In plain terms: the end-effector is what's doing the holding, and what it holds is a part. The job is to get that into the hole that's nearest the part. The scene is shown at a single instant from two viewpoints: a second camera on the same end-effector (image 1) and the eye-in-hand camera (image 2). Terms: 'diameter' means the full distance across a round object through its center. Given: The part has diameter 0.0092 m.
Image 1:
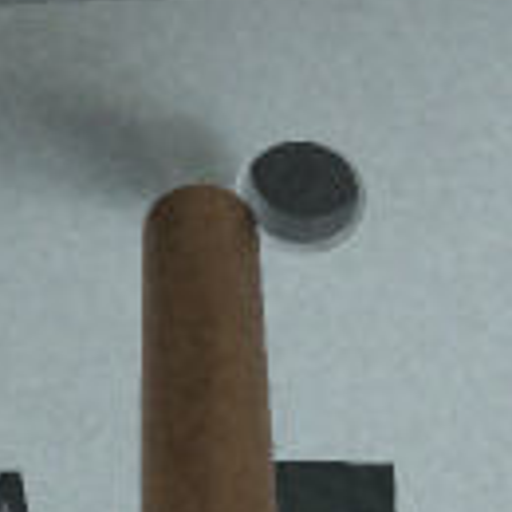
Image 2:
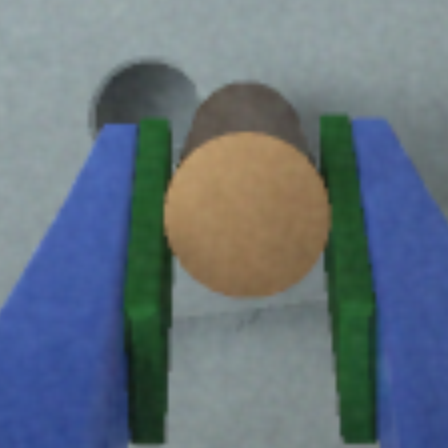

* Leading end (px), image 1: (200, 231)
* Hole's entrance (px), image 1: (299, 197)
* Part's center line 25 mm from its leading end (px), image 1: (206, 443)
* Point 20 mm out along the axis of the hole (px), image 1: (272, 323)
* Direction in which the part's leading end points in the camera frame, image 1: [0.04, -0.63, 0.78]
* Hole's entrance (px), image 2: (150, 117)
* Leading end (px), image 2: (246, 137)
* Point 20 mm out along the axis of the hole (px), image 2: (179, 167)
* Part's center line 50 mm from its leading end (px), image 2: (246, 205)
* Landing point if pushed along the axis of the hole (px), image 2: (232, 119)
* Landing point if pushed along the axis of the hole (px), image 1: (213, 188)

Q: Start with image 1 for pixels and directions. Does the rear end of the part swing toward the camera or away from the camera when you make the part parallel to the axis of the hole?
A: Toward

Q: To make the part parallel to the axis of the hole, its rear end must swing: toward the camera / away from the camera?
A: Toward

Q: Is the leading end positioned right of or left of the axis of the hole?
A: Left
